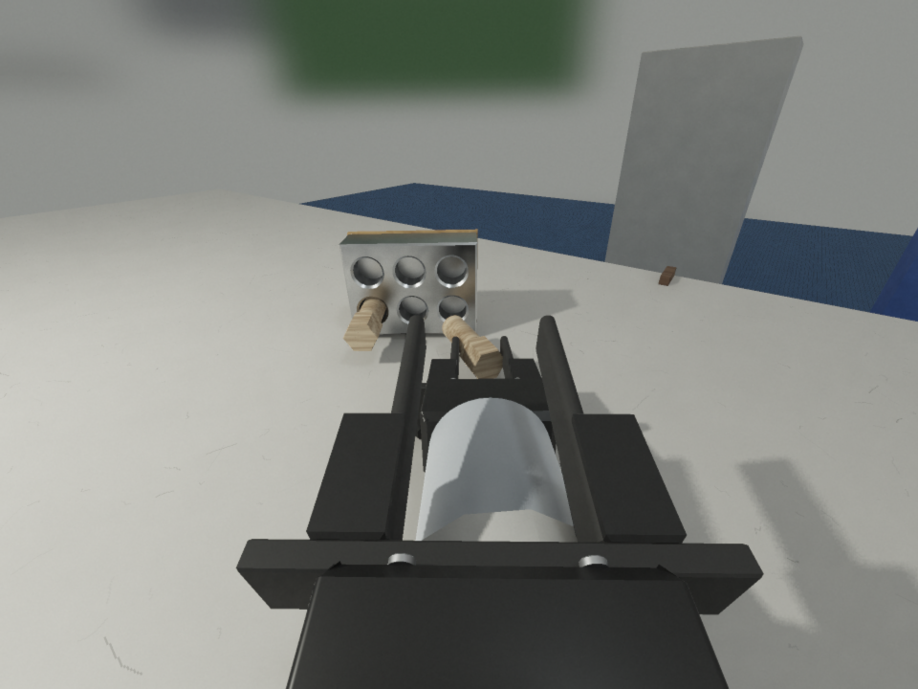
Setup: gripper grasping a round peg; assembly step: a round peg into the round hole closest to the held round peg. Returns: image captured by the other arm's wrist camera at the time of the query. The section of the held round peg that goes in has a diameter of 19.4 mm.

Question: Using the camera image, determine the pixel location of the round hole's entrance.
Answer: (452, 310)

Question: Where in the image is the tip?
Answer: (452, 325)

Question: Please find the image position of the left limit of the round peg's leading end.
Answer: (443, 327)

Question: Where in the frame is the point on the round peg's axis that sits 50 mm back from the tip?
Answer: (479, 355)

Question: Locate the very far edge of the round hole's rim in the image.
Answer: (452, 322)

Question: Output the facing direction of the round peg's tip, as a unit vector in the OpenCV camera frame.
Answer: [-0.40, -0.47, 0.79]

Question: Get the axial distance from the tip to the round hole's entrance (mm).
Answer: 19.8 mm

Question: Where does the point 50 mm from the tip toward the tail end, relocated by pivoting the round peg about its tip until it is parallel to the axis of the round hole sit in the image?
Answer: (451, 358)

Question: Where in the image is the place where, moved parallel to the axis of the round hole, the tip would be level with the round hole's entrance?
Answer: (452, 314)

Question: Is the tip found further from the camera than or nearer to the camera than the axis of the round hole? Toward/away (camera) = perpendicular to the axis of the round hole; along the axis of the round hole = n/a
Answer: Further

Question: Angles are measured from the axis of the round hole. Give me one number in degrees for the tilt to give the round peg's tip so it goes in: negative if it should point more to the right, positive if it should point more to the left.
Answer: -24°
